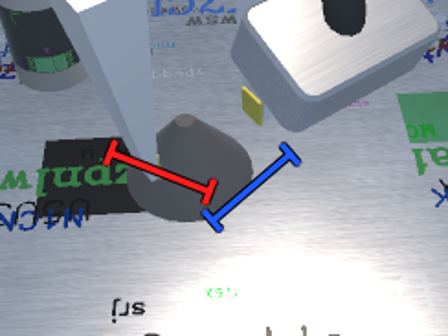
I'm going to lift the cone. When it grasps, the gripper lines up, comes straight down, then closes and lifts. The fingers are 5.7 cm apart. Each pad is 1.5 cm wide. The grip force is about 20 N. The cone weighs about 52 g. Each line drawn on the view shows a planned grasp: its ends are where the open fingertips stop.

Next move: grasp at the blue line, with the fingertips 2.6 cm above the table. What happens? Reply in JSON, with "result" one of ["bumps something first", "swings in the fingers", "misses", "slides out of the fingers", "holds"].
{"result": "misses"}
